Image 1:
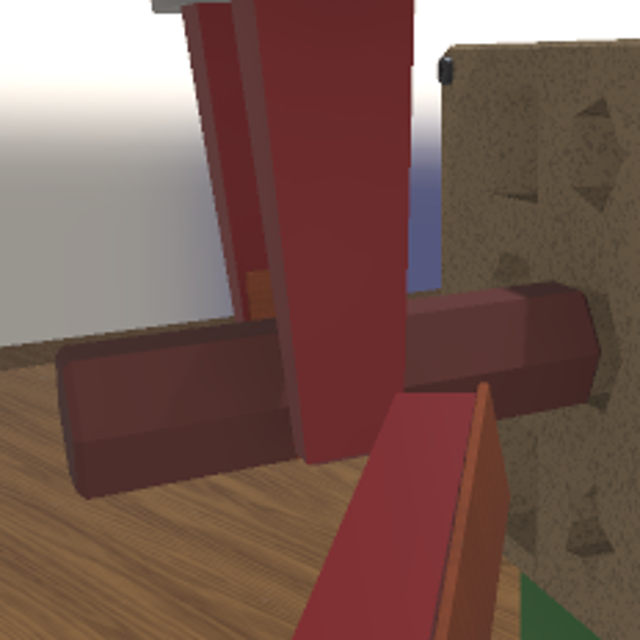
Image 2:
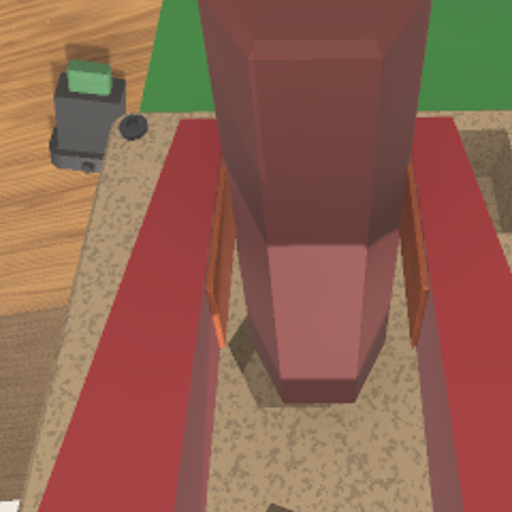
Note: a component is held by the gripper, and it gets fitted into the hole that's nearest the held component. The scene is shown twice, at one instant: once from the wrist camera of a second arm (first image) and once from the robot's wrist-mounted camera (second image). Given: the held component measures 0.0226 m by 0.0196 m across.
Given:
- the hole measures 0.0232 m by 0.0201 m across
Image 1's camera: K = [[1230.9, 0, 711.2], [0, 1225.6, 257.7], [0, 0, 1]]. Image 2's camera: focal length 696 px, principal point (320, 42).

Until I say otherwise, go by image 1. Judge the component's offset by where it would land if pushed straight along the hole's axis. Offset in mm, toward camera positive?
-3.8 mm

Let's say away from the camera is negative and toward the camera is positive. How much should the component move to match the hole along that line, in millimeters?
+3.8 mm

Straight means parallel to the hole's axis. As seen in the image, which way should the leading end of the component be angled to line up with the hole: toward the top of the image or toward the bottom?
bottom

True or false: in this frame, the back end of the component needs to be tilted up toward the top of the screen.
True

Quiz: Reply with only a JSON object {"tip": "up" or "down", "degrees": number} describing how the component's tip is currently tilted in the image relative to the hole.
{"tip": "up", "degrees": 3.8}

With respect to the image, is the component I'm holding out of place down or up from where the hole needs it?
up
